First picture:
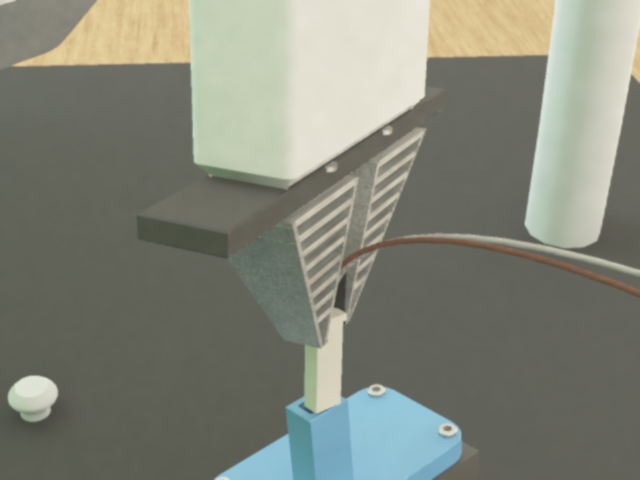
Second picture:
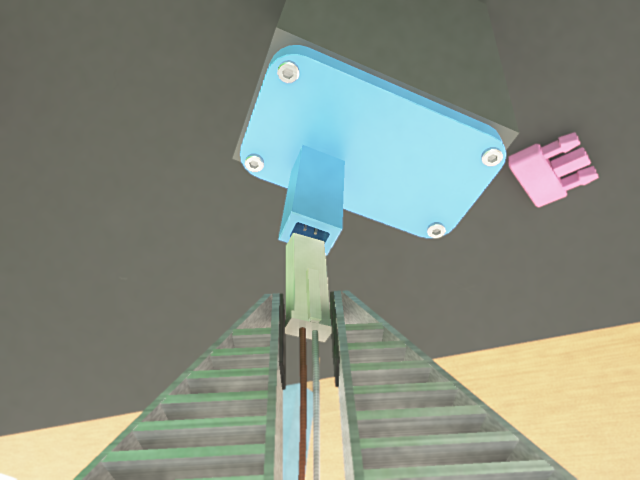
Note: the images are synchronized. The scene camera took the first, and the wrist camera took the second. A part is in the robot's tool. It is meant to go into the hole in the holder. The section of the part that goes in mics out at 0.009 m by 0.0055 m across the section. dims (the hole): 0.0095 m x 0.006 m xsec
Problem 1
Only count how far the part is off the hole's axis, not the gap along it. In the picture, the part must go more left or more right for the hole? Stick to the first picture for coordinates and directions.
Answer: More left
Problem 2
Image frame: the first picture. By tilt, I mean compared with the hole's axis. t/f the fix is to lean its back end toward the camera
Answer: true
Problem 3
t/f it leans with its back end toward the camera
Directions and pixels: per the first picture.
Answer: false
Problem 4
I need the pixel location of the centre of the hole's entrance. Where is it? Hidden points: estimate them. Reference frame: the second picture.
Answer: [309, 235]
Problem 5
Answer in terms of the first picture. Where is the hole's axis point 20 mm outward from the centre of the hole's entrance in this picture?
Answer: [311, 341]
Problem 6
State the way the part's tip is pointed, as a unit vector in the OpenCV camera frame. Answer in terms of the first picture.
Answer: [-0.02, 0.92, 0.38]
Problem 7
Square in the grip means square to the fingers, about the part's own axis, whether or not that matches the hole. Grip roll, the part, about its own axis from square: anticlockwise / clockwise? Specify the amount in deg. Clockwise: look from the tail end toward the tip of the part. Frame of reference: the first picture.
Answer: 24° clockwise
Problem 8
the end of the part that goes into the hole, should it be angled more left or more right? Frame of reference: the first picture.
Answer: right
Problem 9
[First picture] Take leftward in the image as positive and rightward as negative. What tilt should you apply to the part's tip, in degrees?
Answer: -5°
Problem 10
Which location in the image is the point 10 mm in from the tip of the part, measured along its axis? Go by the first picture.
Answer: [323, 373]
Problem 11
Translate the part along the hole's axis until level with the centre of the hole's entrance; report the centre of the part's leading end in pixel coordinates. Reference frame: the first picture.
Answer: [322, 406]
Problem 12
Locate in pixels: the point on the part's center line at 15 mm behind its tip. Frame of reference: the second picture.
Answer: [306, 286]
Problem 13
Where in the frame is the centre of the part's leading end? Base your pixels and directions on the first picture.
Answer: [322, 404]
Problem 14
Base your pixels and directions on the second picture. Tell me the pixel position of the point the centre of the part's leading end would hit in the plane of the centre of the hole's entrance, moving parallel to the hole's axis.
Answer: [305, 241]
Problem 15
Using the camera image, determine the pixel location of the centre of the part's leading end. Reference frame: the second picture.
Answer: [305, 243]
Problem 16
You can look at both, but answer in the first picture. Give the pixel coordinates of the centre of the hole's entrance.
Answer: [316, 402]
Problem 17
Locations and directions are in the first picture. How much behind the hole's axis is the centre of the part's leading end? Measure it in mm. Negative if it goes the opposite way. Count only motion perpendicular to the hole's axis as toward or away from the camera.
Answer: -2
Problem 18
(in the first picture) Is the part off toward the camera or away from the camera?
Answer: toward the camera
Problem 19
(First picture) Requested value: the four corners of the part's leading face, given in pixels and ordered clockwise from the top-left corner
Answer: [303, 406], [328, 395], [341, 403], [316, 414]
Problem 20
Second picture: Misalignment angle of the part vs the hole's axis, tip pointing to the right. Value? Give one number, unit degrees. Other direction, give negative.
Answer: -7
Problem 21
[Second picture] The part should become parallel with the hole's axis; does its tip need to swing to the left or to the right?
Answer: Right
